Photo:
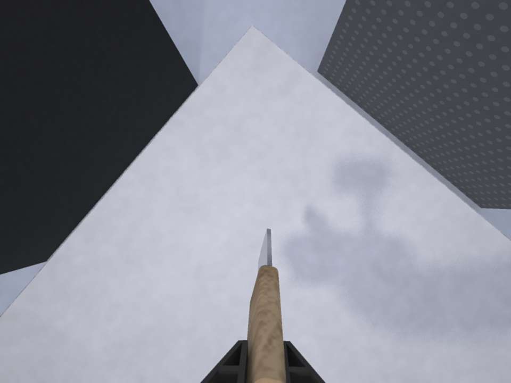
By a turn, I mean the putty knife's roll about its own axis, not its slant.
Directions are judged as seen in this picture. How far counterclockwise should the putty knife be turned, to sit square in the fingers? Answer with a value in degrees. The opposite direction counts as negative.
14
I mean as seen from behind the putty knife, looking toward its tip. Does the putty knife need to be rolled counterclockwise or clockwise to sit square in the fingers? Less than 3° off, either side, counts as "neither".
Counterclockwise
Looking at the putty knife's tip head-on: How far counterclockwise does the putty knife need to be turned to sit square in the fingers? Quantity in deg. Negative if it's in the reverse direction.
-14
